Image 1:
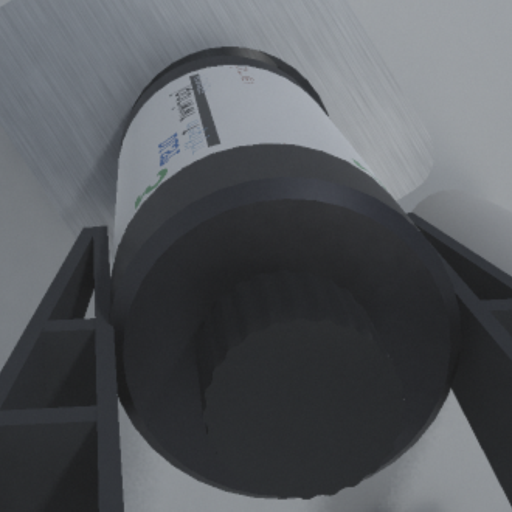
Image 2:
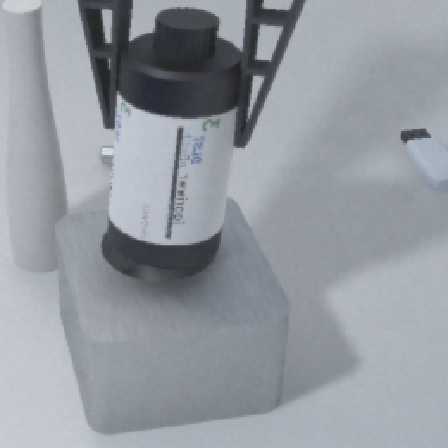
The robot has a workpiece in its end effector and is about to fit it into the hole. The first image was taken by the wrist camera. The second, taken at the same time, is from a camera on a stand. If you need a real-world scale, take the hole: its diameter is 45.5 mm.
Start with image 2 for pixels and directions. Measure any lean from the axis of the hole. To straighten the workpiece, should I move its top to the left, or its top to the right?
Top to the left
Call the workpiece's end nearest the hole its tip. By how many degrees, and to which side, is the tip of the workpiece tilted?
5° to the left
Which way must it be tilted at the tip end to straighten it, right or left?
right
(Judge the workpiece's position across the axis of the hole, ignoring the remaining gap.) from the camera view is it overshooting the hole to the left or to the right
to the right
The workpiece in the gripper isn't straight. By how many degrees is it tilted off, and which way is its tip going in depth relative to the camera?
5°, tip toward the camera
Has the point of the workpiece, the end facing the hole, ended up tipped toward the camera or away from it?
Toward the camera
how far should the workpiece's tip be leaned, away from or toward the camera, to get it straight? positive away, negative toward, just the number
+5°
